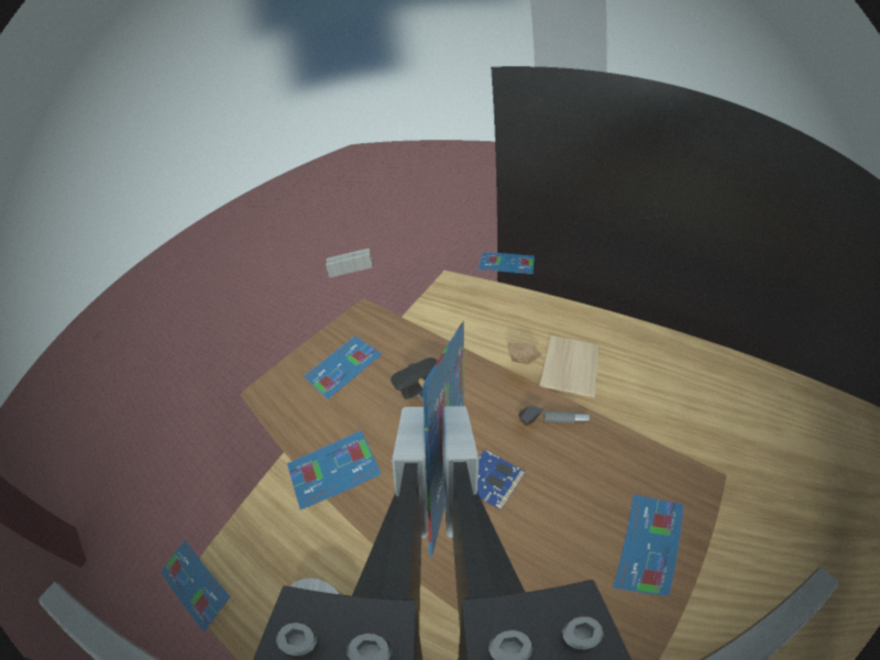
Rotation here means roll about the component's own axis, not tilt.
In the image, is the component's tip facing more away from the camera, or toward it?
Away
